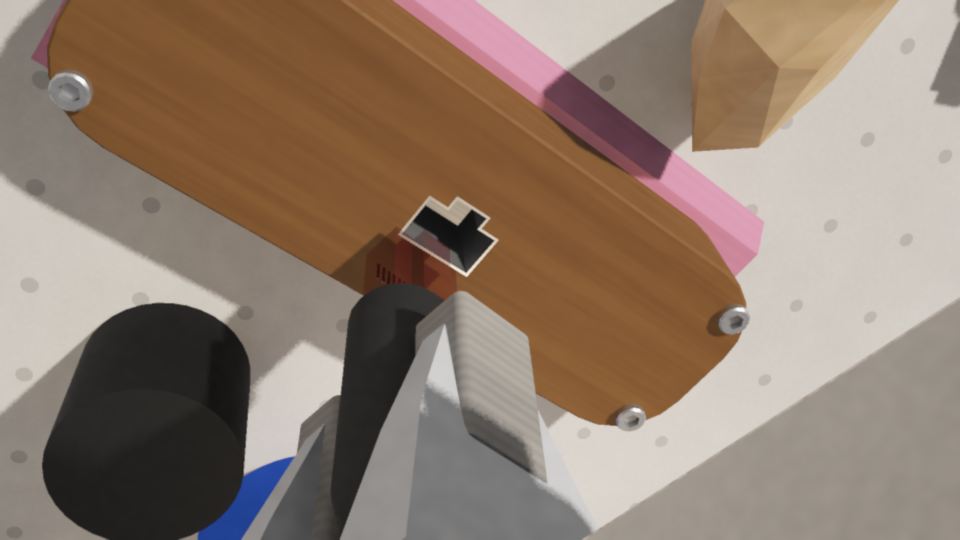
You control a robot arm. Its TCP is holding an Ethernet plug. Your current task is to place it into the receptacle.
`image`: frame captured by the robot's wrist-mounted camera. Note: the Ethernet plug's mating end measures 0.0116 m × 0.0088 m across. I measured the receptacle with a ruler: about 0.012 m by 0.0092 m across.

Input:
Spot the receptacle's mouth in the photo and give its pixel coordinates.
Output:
(448,237)
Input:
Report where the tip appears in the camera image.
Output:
(411,261)
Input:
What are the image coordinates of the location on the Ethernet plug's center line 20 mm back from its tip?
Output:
(409,353)
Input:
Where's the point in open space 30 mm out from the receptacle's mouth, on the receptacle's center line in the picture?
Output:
(468,360)
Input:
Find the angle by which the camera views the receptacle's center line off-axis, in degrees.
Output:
30°
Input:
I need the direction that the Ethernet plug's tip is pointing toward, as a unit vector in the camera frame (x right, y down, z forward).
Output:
[-0.05, -0.60, 0.80]
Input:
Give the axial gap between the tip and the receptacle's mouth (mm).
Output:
1.5 mm
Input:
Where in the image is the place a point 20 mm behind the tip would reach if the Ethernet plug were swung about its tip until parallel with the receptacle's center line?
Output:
(418,341)
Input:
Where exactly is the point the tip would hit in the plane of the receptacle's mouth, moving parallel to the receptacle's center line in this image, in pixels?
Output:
(411,256)
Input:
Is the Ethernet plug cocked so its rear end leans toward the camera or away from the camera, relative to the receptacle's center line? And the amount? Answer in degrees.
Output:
away, 5°
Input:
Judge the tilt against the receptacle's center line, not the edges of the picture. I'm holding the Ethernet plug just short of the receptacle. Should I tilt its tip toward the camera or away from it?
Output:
Away from the camera.
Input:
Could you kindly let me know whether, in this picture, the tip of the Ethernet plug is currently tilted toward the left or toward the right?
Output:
The tip is tilted toward the right.
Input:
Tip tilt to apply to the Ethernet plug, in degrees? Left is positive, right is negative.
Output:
+4°
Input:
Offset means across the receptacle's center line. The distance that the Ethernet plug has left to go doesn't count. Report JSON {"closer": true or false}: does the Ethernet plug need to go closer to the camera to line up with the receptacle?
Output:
{"closer": true}
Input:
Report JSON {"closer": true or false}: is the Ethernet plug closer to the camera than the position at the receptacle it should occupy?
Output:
{"closer": false}
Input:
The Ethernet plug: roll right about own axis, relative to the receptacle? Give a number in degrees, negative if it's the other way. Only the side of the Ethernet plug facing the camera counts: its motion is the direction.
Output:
+5
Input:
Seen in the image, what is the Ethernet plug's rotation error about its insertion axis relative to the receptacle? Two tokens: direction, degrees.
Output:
clockwise 5
